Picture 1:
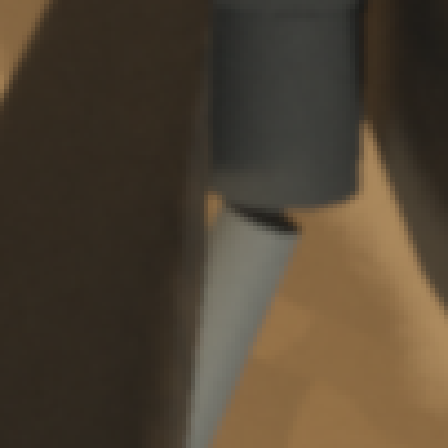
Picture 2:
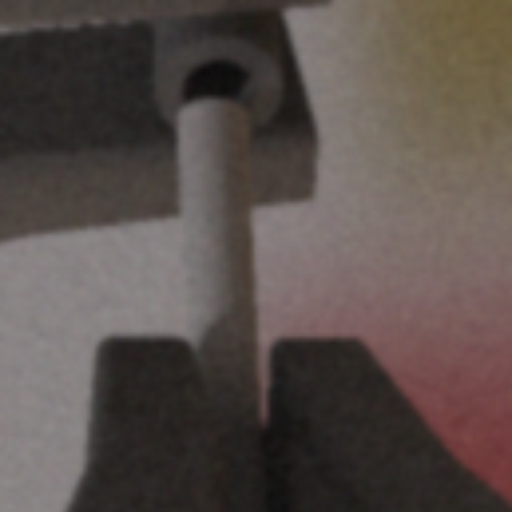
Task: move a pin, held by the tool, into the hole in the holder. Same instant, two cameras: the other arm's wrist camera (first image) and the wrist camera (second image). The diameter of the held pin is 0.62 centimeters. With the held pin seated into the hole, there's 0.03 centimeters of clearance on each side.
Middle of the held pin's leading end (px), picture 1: [262, 214]
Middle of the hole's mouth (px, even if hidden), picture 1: [282, 185]
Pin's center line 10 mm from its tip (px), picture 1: [211, 333]
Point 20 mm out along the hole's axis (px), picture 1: [276, 440]
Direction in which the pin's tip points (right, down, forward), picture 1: [0.35, -0.91, -0.21]
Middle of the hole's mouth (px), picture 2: [218, 90]
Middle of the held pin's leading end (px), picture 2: [212, 117]
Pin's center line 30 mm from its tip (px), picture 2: [226, 419]
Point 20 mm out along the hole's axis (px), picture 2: [225, 234]
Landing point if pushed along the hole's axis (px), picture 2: [211, 103]
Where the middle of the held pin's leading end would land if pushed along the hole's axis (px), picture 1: [262, 187]
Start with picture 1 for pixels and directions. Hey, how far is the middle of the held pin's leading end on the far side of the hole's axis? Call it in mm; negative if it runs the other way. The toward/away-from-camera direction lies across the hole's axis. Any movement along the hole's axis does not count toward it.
-1
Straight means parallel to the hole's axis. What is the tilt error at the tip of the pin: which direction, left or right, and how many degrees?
Right, 21°
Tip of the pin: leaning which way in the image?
Right
